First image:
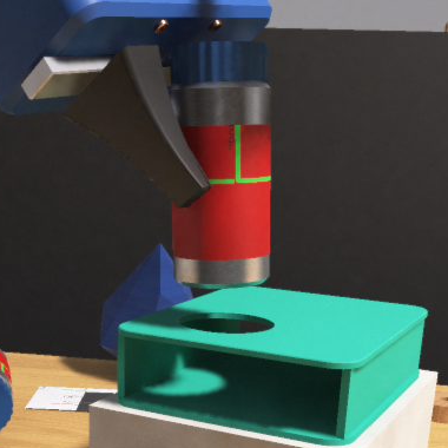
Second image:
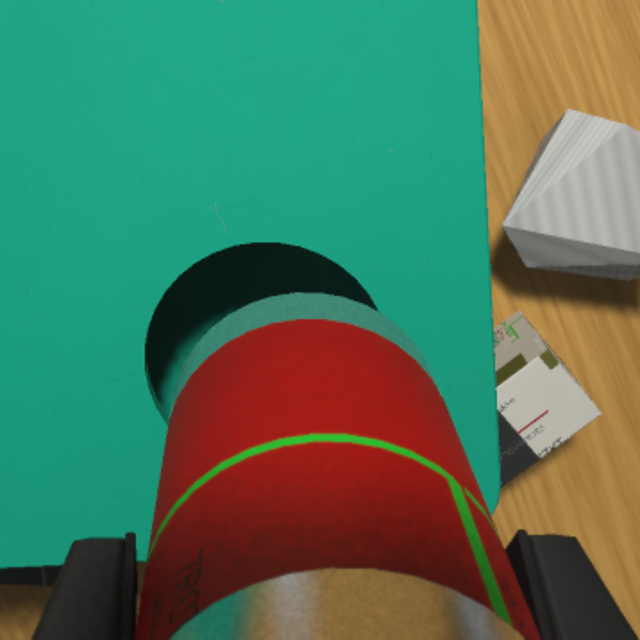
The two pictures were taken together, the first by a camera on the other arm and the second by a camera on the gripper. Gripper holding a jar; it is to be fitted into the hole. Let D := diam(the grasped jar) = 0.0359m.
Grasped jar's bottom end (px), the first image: (221, 281)
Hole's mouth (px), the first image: (226, 322)
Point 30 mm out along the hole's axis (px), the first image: (230, 243)
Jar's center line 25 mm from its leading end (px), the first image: (220, 213)
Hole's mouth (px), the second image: (266, 360)
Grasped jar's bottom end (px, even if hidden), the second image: (304, 411)
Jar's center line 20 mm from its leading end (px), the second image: (314, 500)
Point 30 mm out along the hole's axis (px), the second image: (265, 460)
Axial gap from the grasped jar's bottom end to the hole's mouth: 16.6 mm
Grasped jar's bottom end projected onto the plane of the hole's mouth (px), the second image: (300, 361)
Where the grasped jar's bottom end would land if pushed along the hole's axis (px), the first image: (219, 324)

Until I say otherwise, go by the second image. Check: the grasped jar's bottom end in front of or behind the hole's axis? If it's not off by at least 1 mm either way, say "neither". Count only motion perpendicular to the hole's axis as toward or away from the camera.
neither

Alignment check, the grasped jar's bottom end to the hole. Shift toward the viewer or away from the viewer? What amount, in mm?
0.2 mm toward

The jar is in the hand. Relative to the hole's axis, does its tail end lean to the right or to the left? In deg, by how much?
1° right

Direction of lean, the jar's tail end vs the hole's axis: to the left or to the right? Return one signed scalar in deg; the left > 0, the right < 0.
-1

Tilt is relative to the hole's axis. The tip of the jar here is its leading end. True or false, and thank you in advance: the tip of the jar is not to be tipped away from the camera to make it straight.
False

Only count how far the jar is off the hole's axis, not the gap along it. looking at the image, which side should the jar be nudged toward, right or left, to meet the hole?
left

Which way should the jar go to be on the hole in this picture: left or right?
left

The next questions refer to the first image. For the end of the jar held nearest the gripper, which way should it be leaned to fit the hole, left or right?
right

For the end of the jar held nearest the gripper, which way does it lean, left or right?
left
